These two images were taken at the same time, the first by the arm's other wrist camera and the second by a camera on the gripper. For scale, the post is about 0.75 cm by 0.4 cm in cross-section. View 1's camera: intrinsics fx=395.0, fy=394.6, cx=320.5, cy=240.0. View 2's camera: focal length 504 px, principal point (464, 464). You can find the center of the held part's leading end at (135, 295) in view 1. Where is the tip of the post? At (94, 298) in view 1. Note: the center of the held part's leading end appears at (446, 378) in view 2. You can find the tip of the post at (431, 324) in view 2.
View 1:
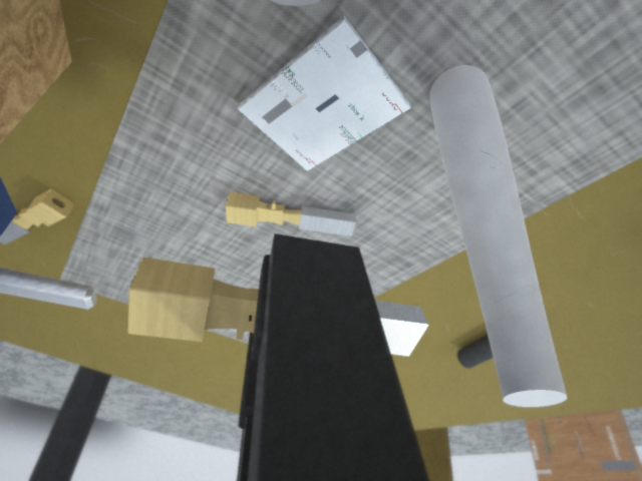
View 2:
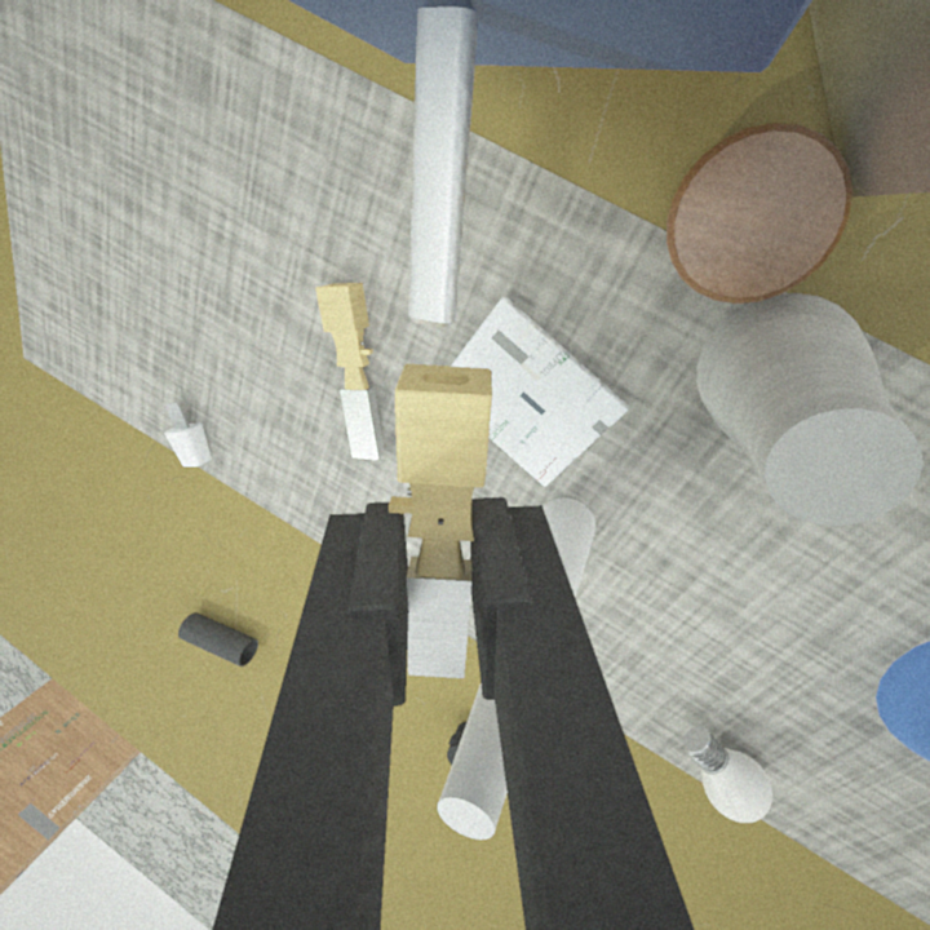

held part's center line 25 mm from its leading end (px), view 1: (239, 308)
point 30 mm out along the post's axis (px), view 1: (219, 323)
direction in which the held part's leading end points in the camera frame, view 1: [-0.96, -0.17, -0.24]
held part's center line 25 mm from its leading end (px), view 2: (442, 500)
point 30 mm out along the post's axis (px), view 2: (423, 489)
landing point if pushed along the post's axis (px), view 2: (449, 324)
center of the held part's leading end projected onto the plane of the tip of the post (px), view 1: (96, 287)
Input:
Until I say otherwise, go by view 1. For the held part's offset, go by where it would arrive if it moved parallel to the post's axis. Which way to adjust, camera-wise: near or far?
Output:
Far.
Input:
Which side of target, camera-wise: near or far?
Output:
Near.
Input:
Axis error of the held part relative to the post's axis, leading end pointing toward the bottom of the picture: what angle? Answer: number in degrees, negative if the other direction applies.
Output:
4.1
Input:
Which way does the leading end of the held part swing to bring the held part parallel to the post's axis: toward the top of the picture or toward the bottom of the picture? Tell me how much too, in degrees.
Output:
4.1° up
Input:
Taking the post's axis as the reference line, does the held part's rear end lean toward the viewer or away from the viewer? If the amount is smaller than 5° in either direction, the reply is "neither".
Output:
neither
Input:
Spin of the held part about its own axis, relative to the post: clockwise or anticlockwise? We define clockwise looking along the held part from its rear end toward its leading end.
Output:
clockwise
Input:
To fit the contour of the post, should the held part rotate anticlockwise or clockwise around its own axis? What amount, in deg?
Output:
18.6° anticlockwise
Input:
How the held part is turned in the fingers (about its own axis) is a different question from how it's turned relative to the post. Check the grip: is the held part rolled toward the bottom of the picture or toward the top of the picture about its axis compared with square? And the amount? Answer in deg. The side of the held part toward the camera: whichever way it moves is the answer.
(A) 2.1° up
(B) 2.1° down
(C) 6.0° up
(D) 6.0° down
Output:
D
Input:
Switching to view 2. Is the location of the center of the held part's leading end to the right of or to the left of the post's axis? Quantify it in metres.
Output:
0.003 m right
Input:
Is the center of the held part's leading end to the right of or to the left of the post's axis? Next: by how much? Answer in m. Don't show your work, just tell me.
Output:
0.003 m right
